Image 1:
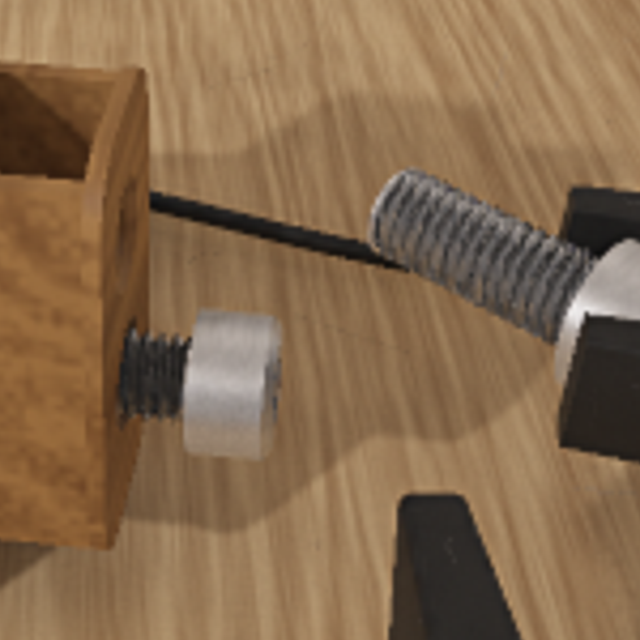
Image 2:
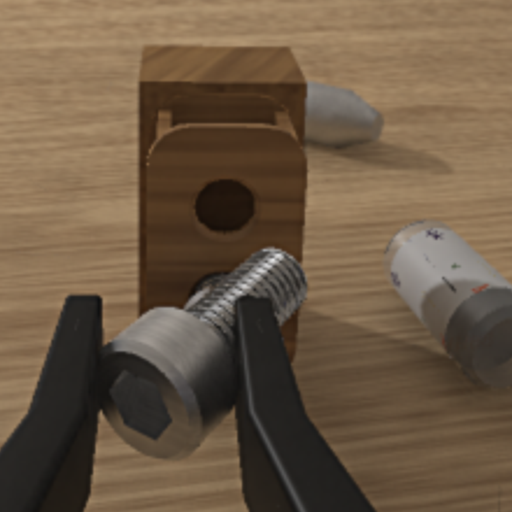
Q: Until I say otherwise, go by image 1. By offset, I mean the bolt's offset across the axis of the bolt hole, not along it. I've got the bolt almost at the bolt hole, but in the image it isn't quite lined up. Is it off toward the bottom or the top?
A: top
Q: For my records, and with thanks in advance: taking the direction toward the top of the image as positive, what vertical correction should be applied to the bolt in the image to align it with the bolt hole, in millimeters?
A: -6 mm
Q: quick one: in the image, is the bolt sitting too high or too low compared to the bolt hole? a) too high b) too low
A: a
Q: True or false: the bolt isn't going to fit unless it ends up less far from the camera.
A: True
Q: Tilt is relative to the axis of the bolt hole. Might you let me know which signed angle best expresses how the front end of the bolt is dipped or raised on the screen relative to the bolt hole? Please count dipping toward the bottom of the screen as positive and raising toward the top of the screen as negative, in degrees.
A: -20°
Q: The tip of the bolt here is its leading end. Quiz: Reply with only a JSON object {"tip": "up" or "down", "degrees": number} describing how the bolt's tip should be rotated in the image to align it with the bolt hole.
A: {"tip": "down", "degrees": 20}
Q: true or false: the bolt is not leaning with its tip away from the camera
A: false
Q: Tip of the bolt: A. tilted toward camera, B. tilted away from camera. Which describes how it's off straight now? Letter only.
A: B
